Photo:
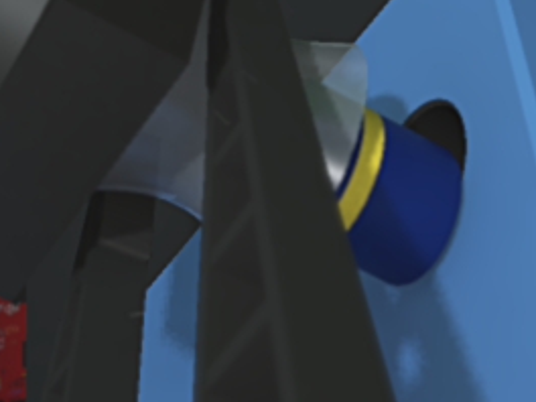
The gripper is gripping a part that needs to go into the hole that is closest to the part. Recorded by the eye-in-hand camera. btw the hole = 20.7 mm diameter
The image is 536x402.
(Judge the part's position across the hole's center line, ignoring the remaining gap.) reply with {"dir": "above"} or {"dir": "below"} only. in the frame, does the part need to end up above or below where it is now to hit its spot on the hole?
{"dir": "above"}

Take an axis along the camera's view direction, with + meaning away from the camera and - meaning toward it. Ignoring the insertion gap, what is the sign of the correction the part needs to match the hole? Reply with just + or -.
+

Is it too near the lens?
Yes

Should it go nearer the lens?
No

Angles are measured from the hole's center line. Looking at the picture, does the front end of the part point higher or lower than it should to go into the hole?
lower

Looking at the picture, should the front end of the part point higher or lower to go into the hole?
higher

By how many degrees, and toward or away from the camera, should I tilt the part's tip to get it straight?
4 degrees, away from the camera.

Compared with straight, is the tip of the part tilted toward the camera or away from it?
The tip is tilted 4° toward the camera.

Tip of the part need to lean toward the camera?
No
